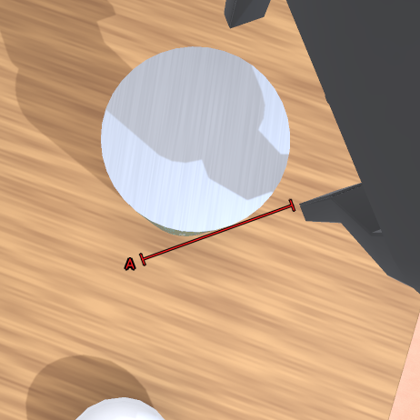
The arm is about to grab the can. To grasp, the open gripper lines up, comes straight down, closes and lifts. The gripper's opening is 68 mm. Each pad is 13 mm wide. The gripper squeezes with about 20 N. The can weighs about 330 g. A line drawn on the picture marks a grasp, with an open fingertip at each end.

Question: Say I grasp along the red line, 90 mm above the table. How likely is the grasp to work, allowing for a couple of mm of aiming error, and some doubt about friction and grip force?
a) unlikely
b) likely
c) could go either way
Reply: a
